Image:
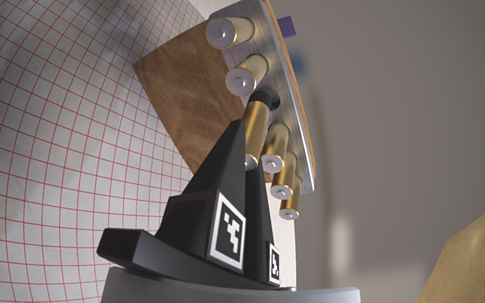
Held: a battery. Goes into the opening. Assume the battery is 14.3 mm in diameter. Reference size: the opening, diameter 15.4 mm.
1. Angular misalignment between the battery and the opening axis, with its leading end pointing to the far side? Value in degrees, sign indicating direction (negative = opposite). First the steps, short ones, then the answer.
If it were straight, the battery would be seen about 25° from end-on
It's seen about 36° from end-on
Its tail end leans 36 - 25 = 11° to the far side, so its leading end points to the near side
Answer: -11
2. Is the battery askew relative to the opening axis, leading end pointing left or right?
left
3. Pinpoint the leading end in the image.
(260, 100)
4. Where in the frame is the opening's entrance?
(268, 100)
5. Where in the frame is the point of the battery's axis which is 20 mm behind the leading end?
(254, 120)
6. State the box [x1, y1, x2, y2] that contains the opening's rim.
[256, 89, 280, 111]
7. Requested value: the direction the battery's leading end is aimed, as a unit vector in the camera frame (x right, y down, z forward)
[0.23, -0.75, 0.62]
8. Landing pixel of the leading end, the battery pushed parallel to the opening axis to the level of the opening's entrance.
(261, 98)
